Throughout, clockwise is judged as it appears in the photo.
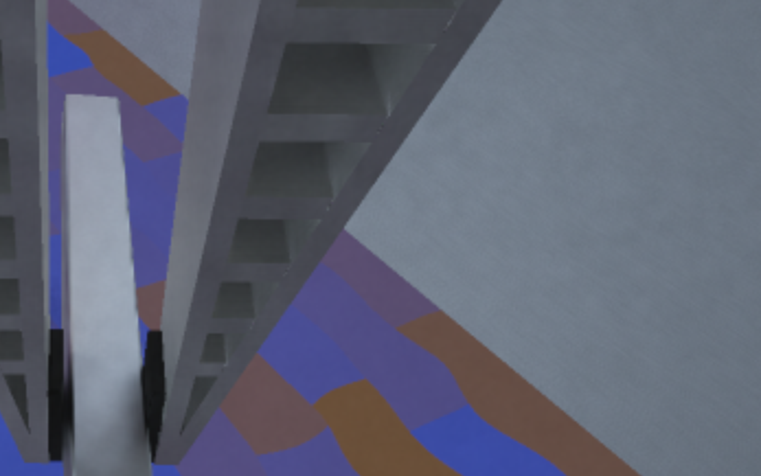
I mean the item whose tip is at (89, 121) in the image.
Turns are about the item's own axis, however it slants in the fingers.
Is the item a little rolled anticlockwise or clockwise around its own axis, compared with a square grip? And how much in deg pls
Clockwise, 5°
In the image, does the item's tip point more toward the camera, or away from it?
Away
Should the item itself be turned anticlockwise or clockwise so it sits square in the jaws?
Anticlockwise
